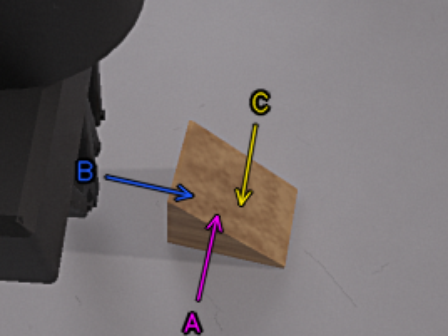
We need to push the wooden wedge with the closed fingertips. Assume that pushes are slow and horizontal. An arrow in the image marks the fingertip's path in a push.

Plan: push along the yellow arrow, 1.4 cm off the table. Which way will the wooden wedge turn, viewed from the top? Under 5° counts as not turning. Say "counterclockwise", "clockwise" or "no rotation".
clockwise
